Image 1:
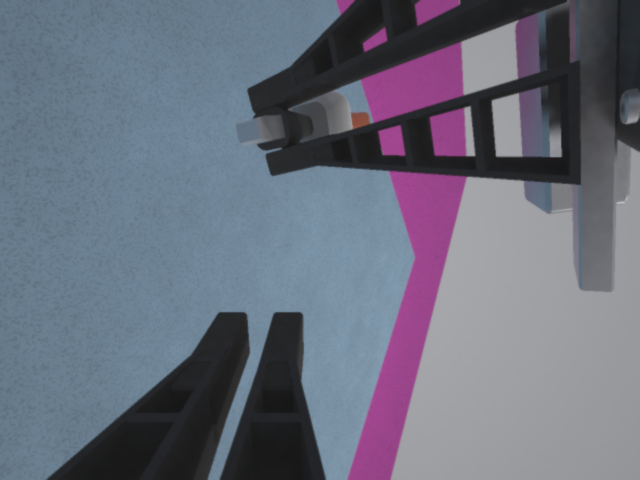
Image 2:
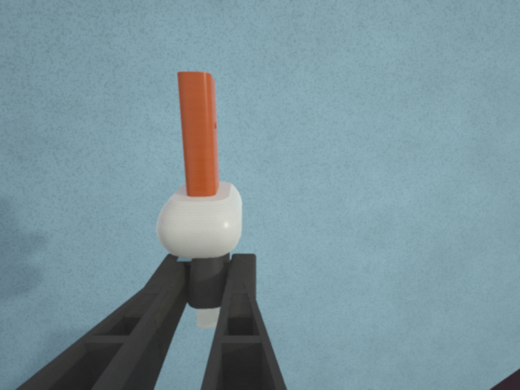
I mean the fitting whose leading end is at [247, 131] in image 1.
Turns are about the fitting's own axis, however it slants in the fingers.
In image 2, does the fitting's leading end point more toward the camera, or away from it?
Away
